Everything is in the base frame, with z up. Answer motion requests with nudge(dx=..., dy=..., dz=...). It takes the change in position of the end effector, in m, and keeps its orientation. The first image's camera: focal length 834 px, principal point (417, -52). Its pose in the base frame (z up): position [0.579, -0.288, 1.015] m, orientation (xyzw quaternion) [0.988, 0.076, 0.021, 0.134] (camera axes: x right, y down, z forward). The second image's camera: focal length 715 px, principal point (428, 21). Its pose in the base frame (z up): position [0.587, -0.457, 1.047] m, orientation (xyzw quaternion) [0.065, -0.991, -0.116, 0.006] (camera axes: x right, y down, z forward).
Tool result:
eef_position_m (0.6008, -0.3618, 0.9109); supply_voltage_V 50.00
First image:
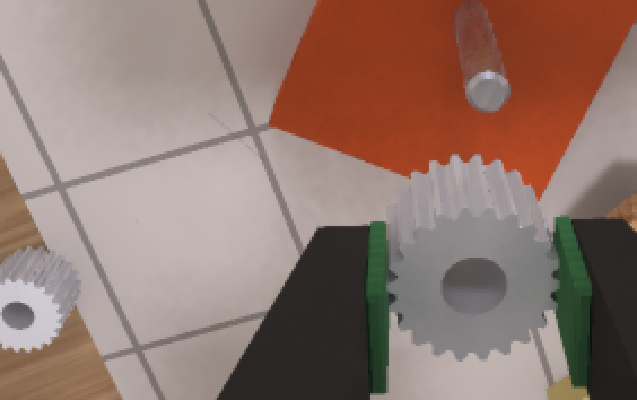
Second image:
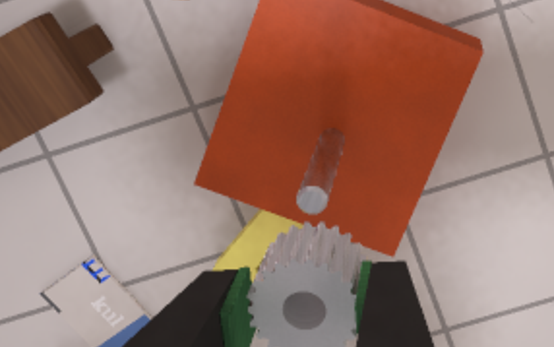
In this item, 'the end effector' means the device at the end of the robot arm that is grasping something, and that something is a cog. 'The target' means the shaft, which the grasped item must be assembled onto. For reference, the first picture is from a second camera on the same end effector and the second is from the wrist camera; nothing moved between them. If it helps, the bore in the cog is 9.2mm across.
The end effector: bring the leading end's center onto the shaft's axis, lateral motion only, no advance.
nudge(dx=0.0072, dy=0.0045, dz=0.0000)
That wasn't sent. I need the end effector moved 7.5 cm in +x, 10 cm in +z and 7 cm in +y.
nudge(dx=0.0750, dy=0.0700, dz=0.1000)
